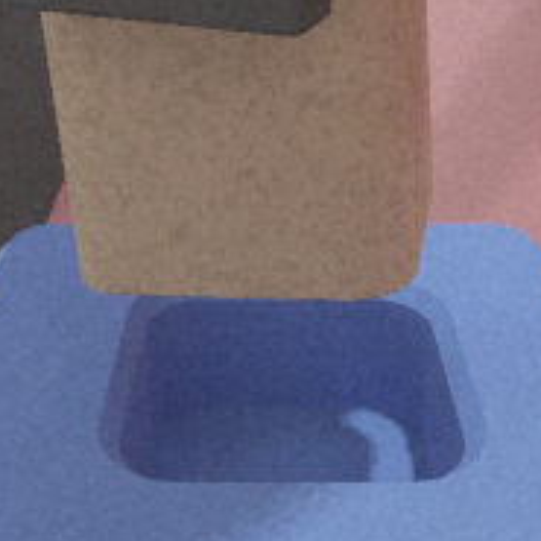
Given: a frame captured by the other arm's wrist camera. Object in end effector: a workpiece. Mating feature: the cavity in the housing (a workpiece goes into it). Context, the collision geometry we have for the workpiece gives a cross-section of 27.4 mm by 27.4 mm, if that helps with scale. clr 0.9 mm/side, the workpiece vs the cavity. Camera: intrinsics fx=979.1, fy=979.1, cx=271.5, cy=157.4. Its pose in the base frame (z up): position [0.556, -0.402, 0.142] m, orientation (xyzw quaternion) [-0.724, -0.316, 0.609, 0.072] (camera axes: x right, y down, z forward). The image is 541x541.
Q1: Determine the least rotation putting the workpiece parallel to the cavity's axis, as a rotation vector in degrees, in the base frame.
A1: [-4, 2, -3]
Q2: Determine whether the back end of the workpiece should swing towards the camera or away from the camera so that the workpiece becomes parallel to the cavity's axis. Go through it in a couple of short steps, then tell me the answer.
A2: If it were straight, the workpiece would be seen about 64° from end-on
It's seen about 68° from end-on
Its back end leans 68 - 64 = 4° away from the camera, so its tip points towards the camera
Final answer: Towards
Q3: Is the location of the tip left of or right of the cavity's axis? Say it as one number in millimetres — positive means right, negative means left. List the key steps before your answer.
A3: Tip at (269,229), cavity at (290,363)
Gap along the axis ≈ 13.3 mm
Pushed straight in, it lands at (269,357)
Its miss has a component of 20.6 px left
Scale that way ≈ 10.75 px/mm
Offset = 20.6 / 10.75 = 1.9 mm
Final answer: -1.9
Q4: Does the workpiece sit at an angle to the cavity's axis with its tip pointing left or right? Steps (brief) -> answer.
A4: Tip at (269,229)
10 mm back along its center line: (259,120)
If it were straight, that would be at (269,122)
The difference has a component of 9.7 px left
At about 11.78 px/mm, that's 9.7 / 11.78 = 0.8 mm
Its back end leans asin(0.8 / 10) = 5° that way, so its tip points right
Final answer: Right
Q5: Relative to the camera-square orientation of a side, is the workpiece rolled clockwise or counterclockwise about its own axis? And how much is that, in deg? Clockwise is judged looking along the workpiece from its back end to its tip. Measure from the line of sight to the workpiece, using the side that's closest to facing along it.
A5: 15° clockwise
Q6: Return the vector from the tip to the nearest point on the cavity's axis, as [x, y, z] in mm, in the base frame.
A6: [0.9, 1.0, -1.6]
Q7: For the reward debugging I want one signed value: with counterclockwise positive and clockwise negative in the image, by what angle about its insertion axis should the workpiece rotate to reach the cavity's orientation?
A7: 13°
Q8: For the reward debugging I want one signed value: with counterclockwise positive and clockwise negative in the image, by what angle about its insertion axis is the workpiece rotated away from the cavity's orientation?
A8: -13°
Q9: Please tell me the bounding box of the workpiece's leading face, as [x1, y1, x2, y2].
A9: [61, 177, 436, 303]
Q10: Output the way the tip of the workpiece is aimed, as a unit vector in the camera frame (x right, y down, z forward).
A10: [0.08, 0.95, 0.31]
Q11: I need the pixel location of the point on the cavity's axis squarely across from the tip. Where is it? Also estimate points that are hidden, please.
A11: (291,233)
